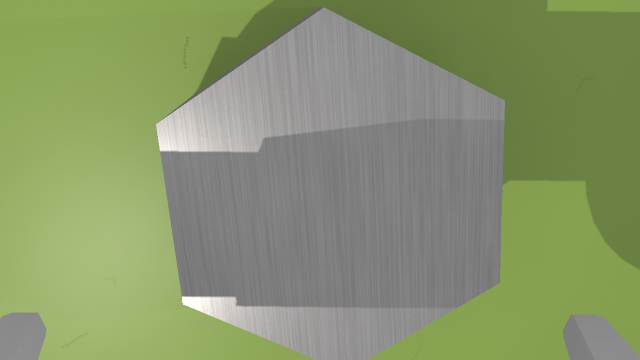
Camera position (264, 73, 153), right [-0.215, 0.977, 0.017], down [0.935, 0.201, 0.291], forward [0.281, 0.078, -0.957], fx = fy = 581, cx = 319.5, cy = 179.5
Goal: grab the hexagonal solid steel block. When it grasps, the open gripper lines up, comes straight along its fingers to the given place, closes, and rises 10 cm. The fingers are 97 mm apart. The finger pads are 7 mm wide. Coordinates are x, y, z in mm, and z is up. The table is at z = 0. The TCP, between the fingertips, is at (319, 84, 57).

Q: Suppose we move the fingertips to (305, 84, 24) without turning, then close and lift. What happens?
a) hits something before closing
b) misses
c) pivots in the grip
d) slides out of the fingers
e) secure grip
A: e
